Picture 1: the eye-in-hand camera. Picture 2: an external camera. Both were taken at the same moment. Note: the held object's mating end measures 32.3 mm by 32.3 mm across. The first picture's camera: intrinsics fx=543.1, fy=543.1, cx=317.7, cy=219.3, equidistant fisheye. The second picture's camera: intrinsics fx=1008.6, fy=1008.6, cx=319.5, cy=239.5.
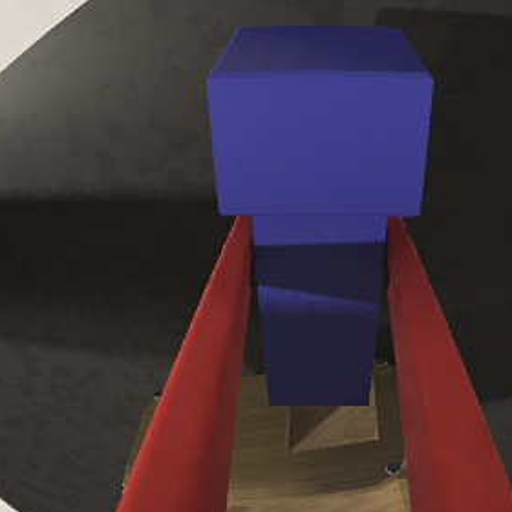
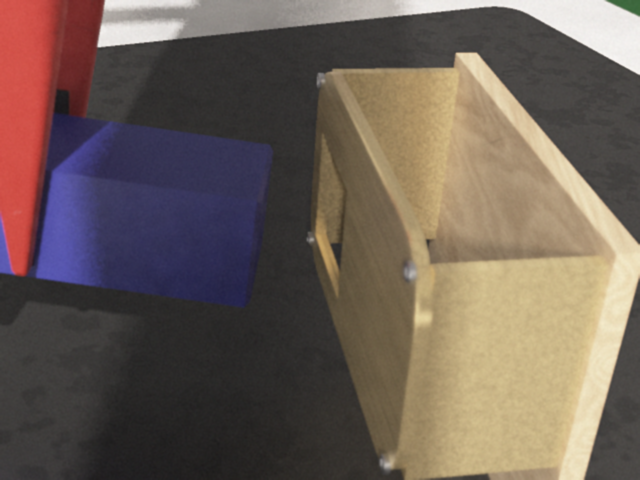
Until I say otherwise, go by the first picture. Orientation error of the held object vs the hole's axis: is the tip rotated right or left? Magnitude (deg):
Left, 12 degrees
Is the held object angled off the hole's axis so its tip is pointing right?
No
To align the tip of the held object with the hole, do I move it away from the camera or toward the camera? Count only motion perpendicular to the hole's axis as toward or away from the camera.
Toward
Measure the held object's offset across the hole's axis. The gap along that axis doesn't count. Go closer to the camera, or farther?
Closer.
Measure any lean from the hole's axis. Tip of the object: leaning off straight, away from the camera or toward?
Away
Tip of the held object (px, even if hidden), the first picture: [319, 371]
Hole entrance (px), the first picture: [330, 411]
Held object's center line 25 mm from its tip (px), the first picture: [319, 319]
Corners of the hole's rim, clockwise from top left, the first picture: [289, 386], [372, 372], [378, 439], [284, 452]
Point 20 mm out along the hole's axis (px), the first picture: [317, 373]
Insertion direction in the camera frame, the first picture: [0.24, 0.86, 0.46]
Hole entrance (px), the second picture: [330, 214]
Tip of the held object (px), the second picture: [261, 225]
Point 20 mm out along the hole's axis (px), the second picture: [256, 217]
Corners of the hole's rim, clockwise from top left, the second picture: [322, 132], [347, 190], [337, 299], [315, 234]
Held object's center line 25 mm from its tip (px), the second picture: [169, 211]
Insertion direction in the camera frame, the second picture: [0.98, -0.04, 0.19]
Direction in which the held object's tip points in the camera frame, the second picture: [0.99, 0.14, 0.02]
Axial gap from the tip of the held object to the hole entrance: 18.5 mm
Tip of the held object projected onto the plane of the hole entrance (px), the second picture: [329, 222]
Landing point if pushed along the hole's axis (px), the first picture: [330, 406]
